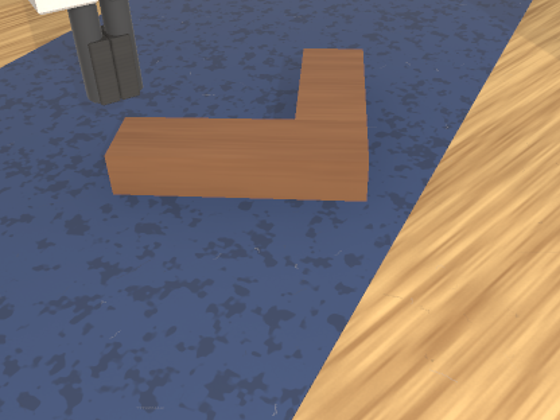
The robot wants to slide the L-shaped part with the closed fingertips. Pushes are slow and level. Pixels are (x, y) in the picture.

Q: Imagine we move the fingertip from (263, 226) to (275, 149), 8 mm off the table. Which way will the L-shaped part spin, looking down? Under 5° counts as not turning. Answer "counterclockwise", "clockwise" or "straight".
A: straight
